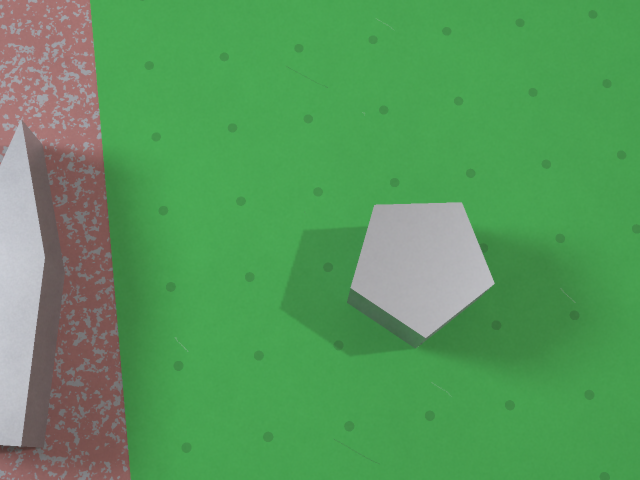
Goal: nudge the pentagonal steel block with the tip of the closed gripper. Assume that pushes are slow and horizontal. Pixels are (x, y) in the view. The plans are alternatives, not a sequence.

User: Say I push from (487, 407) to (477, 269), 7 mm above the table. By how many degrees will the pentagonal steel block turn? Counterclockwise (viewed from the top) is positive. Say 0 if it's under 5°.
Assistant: 34

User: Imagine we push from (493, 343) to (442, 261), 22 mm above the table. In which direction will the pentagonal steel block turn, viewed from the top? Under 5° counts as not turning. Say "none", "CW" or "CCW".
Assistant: CCW

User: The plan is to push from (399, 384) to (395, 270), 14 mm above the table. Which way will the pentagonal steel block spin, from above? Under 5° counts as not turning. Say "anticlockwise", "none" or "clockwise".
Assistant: clockwise

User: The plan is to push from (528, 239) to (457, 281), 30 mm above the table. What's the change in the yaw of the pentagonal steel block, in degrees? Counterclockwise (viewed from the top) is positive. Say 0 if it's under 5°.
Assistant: -19

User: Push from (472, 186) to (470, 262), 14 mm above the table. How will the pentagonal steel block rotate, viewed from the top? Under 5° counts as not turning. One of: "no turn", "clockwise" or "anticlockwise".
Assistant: clockwise
